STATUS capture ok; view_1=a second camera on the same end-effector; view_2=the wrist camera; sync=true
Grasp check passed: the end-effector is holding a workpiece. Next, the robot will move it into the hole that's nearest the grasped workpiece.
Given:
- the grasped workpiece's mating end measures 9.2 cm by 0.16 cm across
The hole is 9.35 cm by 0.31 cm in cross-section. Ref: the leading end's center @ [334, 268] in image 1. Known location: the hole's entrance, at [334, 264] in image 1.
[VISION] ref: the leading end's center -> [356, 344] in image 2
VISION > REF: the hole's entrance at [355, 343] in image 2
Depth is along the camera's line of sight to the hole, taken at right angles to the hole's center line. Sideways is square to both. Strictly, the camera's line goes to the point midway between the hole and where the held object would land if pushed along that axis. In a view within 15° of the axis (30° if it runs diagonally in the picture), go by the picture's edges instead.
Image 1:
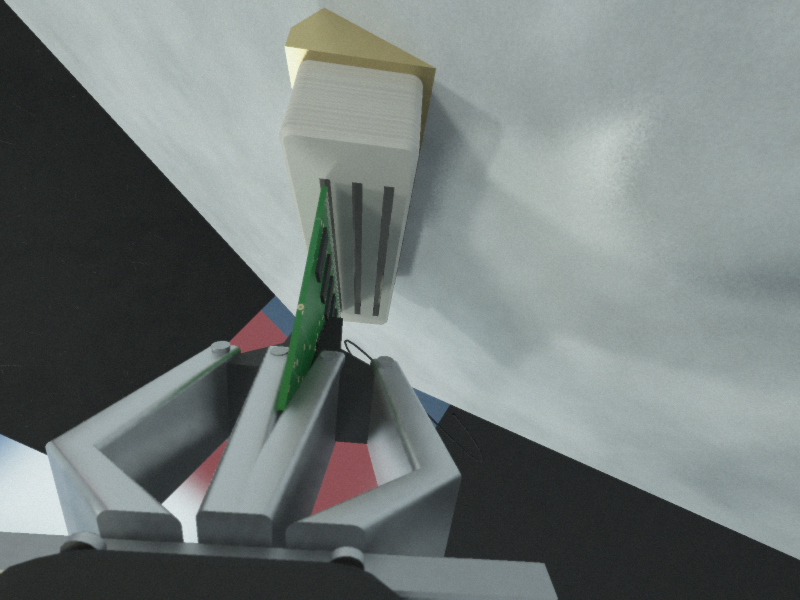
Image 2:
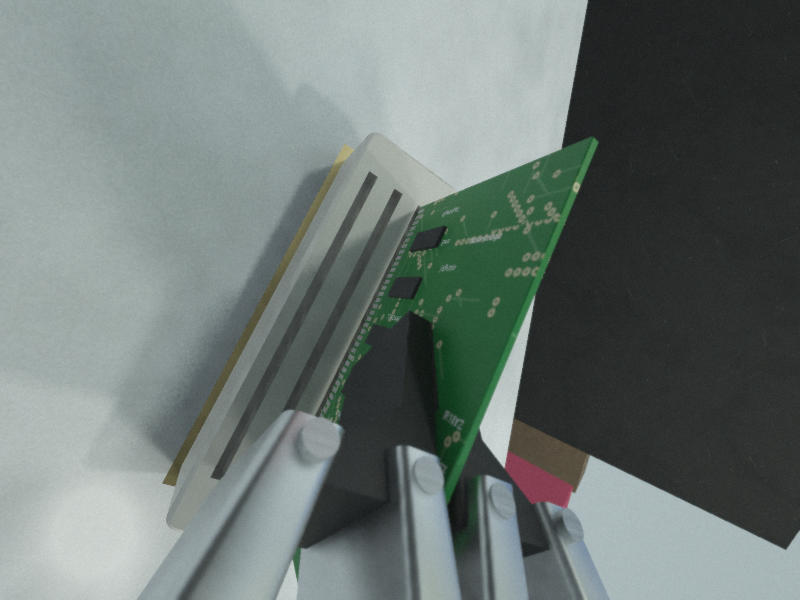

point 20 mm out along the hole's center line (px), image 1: [326, 311]
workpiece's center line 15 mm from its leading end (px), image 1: [328, 303]
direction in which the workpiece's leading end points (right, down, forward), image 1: [0.06, -0.90, 0.43]
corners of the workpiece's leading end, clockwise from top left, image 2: [417, 213], [421, 216], [289, 490], [283, 488]
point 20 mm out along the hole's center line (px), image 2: [379, 355]
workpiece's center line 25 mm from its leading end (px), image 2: [389, 360]
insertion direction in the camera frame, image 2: [-0.40, -0.05, 0.91]
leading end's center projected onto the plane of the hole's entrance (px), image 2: [355, 343]
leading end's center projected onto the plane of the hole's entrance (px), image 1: [334, 264]
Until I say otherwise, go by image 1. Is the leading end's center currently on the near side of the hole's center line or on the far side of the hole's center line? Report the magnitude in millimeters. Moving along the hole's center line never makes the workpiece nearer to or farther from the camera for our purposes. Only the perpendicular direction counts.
0.1 mm to the near side
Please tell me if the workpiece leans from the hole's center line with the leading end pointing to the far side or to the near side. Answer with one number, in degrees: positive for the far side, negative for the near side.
0
